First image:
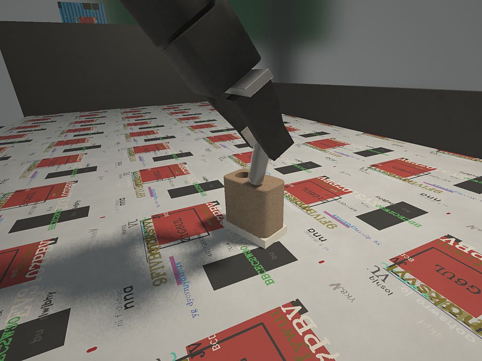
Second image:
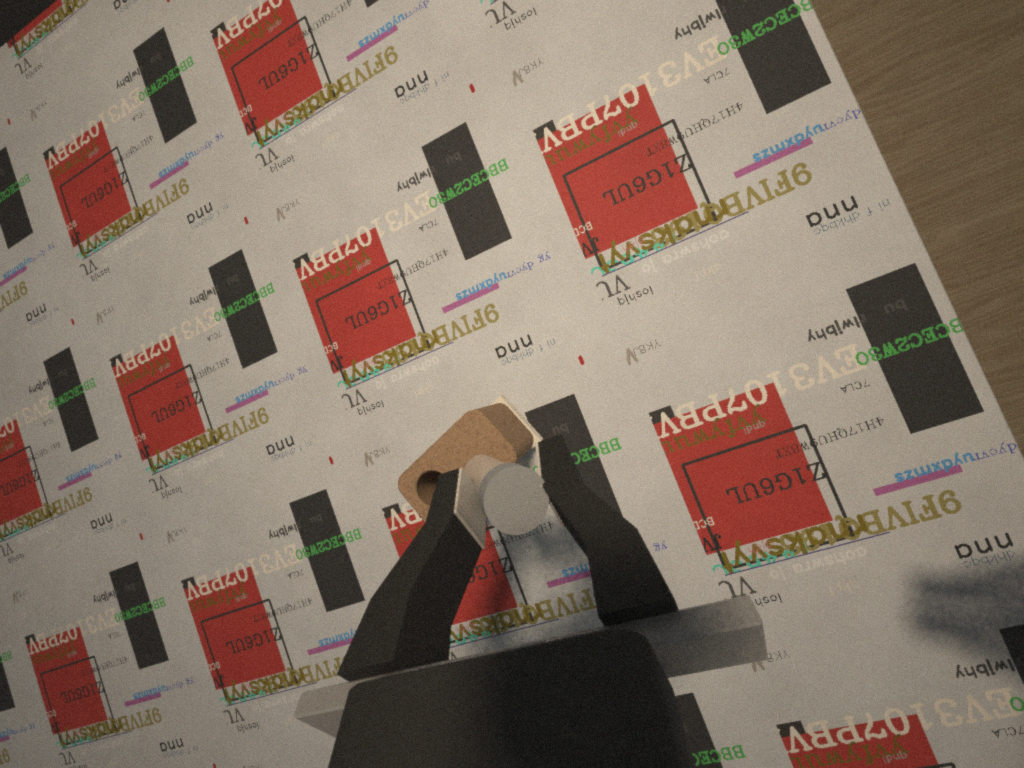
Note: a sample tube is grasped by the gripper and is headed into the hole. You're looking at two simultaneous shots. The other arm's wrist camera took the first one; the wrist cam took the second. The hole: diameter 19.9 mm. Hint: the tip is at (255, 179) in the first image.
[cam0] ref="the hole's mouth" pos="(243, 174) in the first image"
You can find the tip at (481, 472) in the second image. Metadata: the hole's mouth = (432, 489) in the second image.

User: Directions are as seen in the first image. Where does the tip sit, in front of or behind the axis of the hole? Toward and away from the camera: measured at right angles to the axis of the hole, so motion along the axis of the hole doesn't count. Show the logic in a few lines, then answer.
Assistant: The first image: tip at (255, 179), hole at (243, 174)
The second image: tip at (481, 472), hole at (432, 489)
Let g be the gap along the axis, d the offset away from the first image's camera, and s the offset to the right in the first image
s ≈ 14.0 mm
In the first image it looks -5.5 mm out along the axis: 0.93 g + 0.37 d - 0.01 s = -5.5
In the second image it looks 7.0 mm across the axis (down is positive): -0.63 d - 0.78 s = 7.0
Solving: g = 5.6 mm, d = -28.4 mm
Answer: in front
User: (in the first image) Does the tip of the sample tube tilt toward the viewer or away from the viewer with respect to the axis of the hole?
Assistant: away
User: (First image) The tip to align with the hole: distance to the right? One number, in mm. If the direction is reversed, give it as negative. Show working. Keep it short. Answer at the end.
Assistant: Tip at (255, 179), hole at (243, 174)
Gap along the axis ≈ 5.6 mm
Pushed straight in, it lands at (256, 184)
Its miss has a component of 12.5 px to the right
Scale that way ≈ 0.89 px/mm
Offset = 12.5 / 0.89 = 14.0 mm
Answer: -14.0
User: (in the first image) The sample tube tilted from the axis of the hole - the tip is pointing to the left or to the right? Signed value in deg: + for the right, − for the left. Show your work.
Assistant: Tip at (255, 179)
30 mm back along its center line: (260, 158)
If it were straight, that would be at (255, 152)
The difference has a component of 4.5 px to the right
At about 1.0 px/mm, that's 4.5 / 1.0 = 4.5 mm
Its tail end leans asin(4.5 / 30) = 9° that way, so its tip points to the left
Answer: -9
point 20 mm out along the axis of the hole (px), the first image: (242, 158)
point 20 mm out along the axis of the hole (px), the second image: (416, 500)
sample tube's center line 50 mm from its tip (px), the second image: (499, 486)
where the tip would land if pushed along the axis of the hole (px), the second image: (484, 469)
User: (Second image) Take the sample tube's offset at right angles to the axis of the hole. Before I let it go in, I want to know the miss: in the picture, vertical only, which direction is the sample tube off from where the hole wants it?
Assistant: Up
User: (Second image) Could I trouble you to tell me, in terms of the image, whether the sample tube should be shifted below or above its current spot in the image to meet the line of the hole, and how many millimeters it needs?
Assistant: Below, 12.1 mm
